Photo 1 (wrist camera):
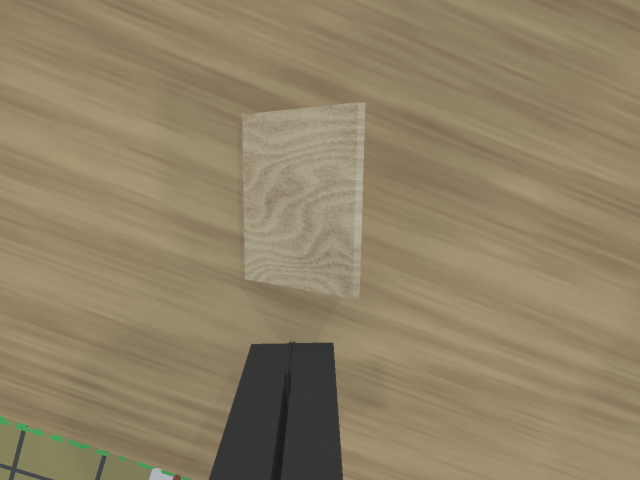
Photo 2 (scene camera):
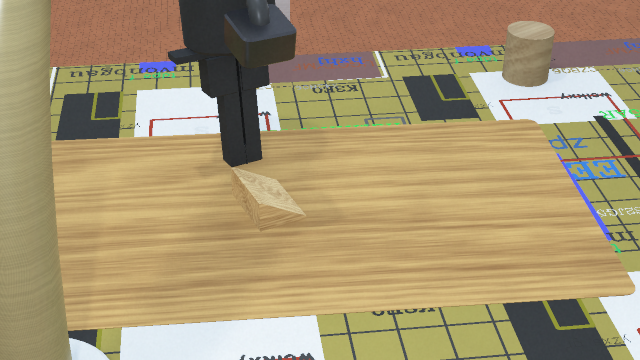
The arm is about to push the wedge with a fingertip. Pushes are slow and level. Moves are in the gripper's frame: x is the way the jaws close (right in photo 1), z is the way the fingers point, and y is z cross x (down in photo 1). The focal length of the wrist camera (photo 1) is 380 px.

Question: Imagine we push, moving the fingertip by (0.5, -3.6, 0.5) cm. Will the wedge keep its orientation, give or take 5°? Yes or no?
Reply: Yes

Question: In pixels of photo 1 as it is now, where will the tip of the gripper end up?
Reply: (305, 255)

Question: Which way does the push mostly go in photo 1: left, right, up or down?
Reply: up

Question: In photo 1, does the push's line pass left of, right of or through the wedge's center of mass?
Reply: Through it
